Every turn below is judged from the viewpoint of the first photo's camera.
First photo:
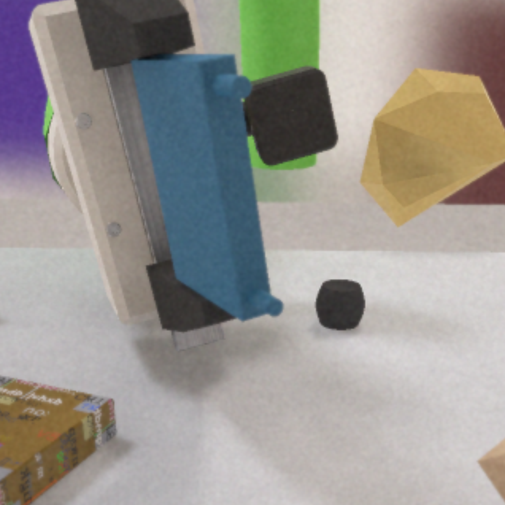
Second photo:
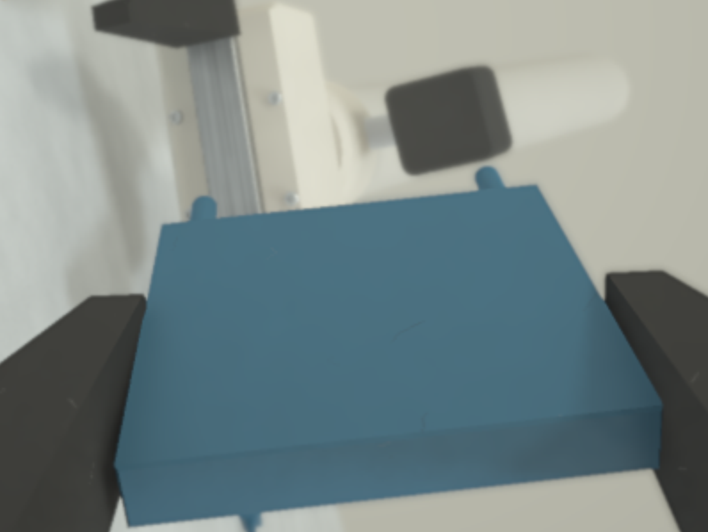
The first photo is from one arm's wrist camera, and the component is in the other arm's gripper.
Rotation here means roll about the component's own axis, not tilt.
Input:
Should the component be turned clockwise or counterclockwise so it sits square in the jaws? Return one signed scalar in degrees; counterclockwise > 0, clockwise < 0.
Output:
1.2
